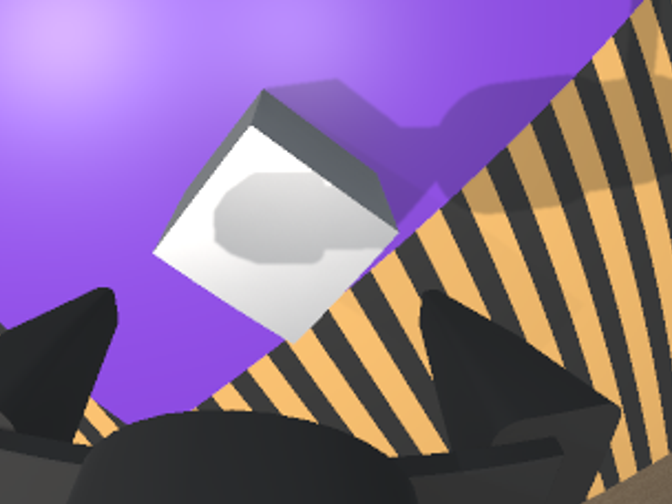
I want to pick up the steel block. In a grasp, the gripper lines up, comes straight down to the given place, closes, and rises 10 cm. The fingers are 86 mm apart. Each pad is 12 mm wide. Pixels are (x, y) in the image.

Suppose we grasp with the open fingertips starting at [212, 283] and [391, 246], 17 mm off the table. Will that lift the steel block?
No
